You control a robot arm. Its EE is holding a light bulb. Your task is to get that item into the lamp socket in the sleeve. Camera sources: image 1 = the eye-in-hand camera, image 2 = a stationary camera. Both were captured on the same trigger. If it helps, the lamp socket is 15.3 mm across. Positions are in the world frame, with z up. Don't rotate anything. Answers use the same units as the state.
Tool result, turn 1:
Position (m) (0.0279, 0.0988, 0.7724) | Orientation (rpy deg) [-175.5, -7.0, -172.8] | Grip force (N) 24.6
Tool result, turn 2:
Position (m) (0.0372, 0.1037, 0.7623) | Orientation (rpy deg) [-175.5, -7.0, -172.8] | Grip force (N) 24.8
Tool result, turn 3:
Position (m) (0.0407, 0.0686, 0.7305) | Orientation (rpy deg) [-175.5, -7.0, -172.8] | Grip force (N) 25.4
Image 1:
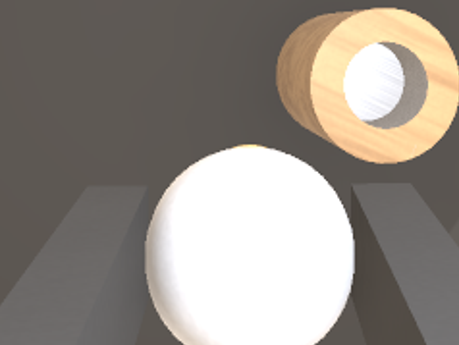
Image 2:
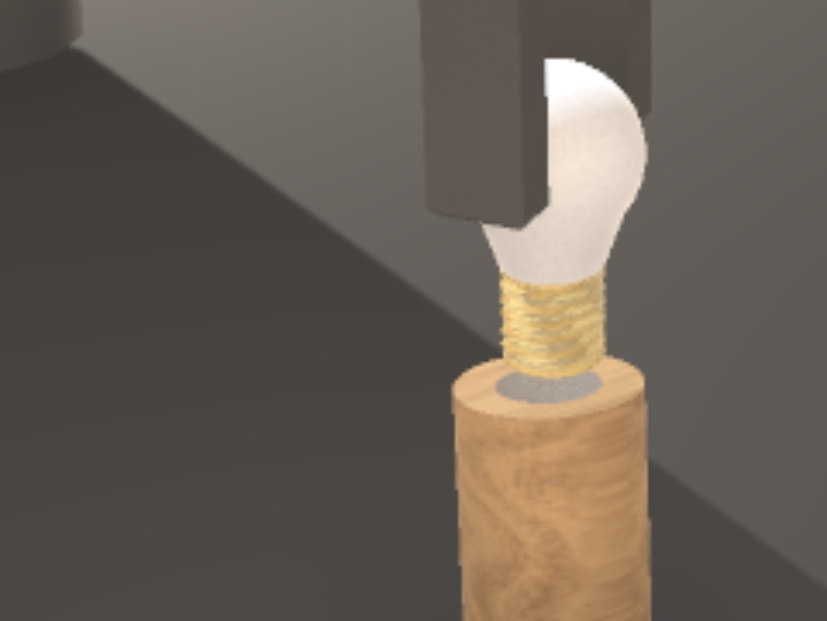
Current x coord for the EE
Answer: 0.0407
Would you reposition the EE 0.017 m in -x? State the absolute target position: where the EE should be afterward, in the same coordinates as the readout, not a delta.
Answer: (0.0237, 0.0686, 0.7305)
